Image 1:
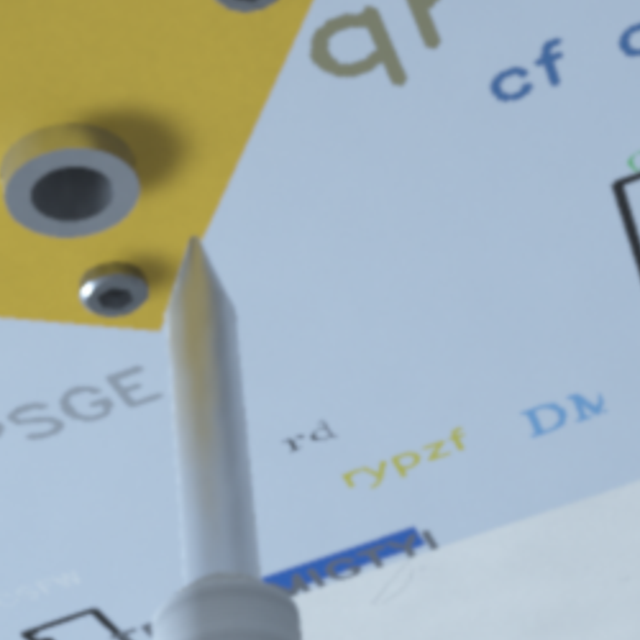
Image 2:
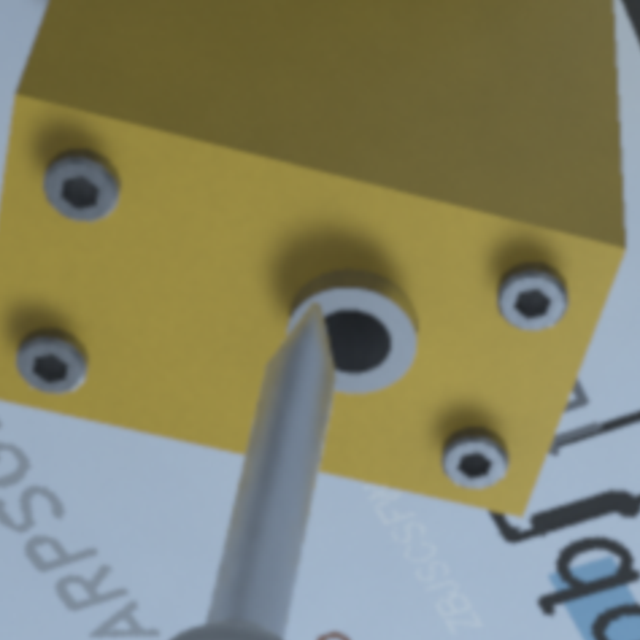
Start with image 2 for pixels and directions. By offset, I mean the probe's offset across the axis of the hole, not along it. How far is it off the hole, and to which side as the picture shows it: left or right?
2.8 mm to the left
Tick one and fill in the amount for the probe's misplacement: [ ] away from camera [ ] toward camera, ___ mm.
Toward camera, 7.4 mm
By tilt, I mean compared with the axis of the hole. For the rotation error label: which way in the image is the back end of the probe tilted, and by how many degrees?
Left, 3.1°
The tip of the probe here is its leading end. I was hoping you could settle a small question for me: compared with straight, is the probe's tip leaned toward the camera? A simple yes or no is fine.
Yes
